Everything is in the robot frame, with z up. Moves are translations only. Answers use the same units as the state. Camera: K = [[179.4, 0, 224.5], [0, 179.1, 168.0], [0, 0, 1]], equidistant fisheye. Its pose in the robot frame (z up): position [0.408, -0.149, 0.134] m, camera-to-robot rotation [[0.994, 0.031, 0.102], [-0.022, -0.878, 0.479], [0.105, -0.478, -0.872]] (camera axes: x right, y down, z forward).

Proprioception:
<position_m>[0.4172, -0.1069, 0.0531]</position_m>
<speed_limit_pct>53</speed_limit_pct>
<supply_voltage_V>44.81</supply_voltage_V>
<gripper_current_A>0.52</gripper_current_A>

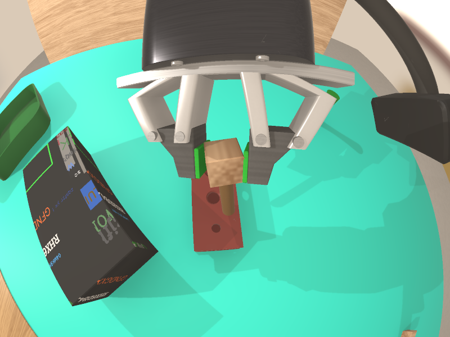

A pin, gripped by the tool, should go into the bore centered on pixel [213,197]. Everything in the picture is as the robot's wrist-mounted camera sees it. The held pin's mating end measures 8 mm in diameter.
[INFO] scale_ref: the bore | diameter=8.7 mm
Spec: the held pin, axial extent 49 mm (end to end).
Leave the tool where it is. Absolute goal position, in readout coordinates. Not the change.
[0.4172, -0.1069, 0.0531]
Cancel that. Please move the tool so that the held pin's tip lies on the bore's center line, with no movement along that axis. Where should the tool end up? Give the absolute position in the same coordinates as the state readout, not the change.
[0.4079, -0.0953, 0.0531]
